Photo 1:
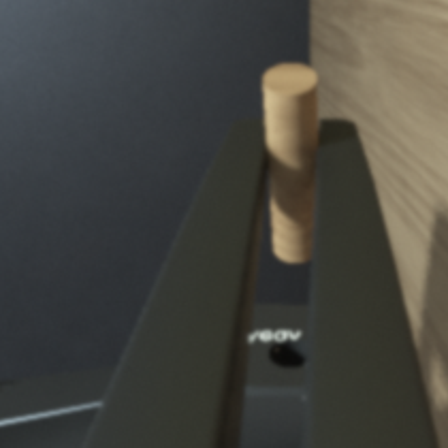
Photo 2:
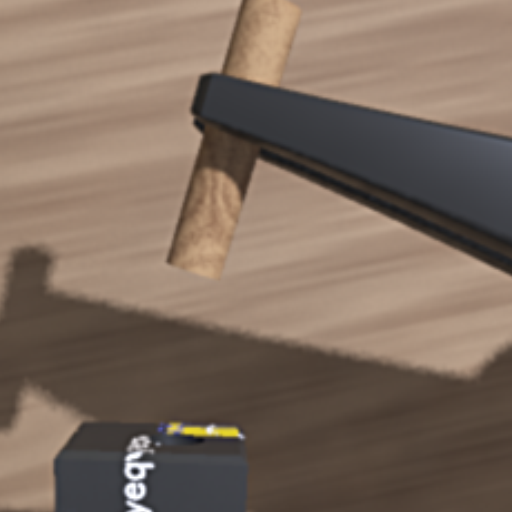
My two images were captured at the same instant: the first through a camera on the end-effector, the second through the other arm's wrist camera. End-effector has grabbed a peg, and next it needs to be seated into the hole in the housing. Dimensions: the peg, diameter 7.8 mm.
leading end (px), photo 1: [296, 245]
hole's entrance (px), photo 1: [291, 353]
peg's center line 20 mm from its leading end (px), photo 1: [293, 155]
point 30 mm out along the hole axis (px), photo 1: [289, 206]
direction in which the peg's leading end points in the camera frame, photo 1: [-0.01, 0.81, 0.59]
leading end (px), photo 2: [192, 271]
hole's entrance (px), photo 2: [176, 439]
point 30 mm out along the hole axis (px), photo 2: [180, 221]
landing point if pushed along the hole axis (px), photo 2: [188, 437]
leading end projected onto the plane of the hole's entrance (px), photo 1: [298, 359]
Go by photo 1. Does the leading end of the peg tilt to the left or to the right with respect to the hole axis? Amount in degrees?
1° right
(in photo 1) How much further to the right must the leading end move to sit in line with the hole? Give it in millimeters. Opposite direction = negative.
-1
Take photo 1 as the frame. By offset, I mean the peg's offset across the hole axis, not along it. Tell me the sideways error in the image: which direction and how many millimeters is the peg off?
Right, 1 mm
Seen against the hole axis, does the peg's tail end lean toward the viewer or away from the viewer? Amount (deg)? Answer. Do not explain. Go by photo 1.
16° toward
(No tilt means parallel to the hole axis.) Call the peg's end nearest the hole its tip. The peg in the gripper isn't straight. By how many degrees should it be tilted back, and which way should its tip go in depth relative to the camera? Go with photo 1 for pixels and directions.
16°, tip toward the camera
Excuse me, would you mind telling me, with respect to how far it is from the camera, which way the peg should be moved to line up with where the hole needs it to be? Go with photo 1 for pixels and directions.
Farther from the camera
